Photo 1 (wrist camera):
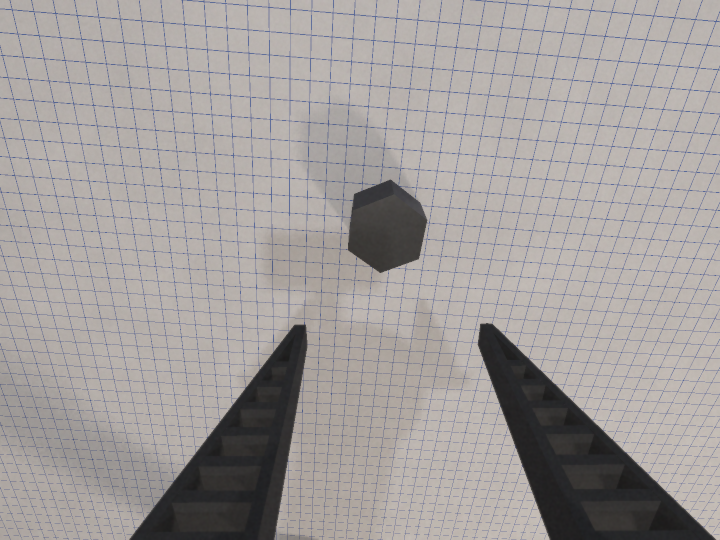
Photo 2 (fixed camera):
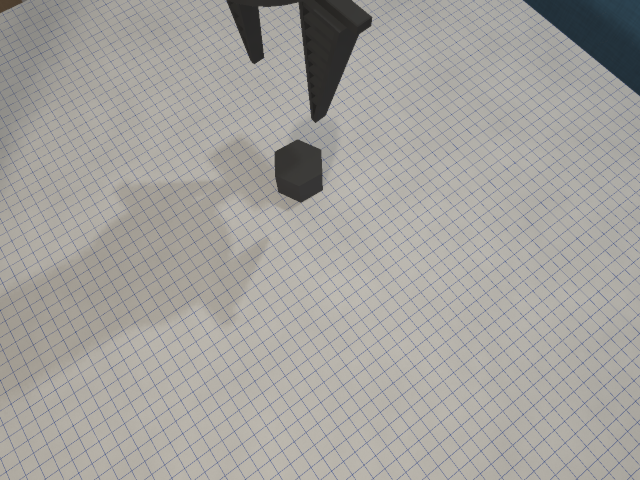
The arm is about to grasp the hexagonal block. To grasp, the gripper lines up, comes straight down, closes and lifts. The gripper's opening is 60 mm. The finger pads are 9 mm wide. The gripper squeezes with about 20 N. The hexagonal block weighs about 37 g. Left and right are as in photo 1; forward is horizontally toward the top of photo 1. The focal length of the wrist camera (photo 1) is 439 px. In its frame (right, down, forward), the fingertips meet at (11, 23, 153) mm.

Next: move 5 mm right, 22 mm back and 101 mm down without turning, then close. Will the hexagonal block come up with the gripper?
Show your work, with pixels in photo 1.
Open fingertips: (336, 267) and (440, 266)
Their height above the table: 21 mm
Way in: clear.
The fingers overlap it by 9 mm from their tips.
They only catch its edge, so the first finger pushes it aside.
Answer: No.
